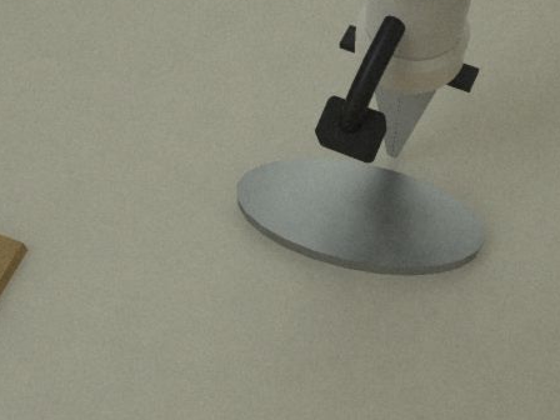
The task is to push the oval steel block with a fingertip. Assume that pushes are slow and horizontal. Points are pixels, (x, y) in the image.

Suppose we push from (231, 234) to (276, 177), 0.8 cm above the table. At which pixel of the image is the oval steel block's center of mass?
(358, 215)

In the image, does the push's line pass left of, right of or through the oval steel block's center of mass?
Left of it

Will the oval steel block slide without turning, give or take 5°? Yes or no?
No
